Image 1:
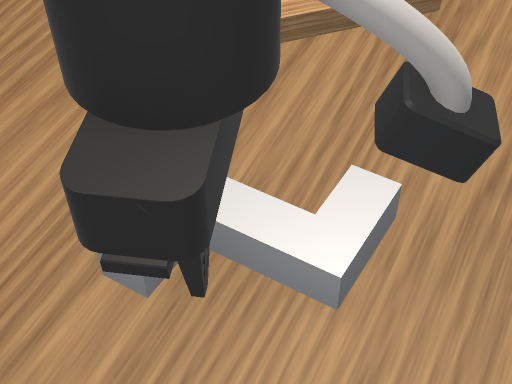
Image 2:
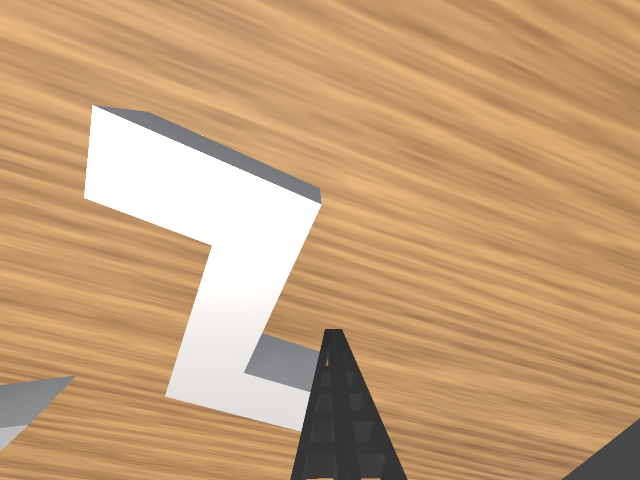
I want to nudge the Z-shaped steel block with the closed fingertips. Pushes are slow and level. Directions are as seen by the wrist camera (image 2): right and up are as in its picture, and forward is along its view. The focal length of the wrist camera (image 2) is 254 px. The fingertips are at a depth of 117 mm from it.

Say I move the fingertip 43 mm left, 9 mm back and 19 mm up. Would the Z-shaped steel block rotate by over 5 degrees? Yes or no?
No

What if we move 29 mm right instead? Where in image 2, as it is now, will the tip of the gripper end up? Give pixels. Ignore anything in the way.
(395, 334)

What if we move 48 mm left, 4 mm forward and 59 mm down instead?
(232, 455)
